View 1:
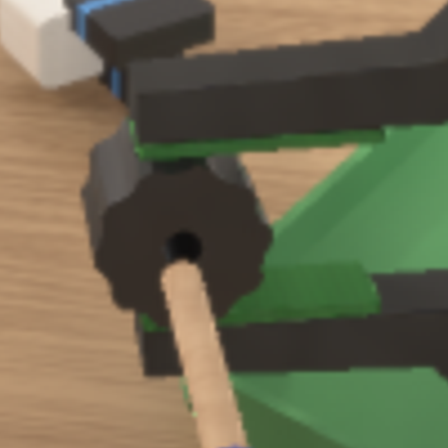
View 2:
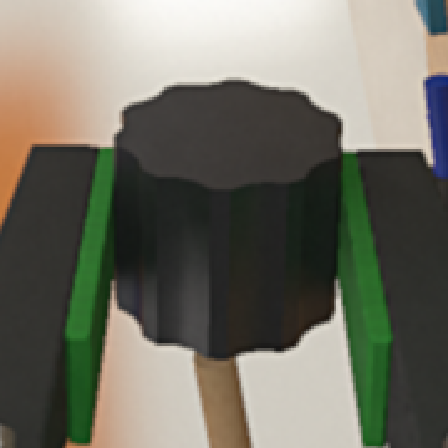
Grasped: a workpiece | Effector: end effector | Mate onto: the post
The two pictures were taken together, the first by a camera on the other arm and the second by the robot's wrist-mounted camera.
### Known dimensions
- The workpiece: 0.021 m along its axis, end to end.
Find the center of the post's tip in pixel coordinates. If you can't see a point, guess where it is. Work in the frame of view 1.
[181, 277]

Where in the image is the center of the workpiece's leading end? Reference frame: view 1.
[183, 248]

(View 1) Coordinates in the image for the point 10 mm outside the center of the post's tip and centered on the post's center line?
[169, 233]

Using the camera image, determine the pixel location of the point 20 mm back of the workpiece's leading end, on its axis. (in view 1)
[165, 187]

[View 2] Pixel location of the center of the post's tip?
[213, 355]

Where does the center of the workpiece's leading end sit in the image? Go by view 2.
[226, 289]

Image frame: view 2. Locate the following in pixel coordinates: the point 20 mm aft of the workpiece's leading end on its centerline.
[229, 138]

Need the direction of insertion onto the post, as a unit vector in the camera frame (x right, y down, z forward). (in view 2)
[0.16, 0.95, 0.28]

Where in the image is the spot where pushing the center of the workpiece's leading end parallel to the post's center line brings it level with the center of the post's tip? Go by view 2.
[239, 362]

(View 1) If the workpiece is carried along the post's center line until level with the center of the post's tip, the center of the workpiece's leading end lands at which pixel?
[195, 294]

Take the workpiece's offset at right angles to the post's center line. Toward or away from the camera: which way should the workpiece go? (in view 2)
Away from the camera

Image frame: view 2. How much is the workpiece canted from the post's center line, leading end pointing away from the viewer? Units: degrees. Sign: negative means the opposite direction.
+2

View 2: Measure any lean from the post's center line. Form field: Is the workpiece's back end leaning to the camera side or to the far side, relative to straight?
The back end leans 2° to the camera side.

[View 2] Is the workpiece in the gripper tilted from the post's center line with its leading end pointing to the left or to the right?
left
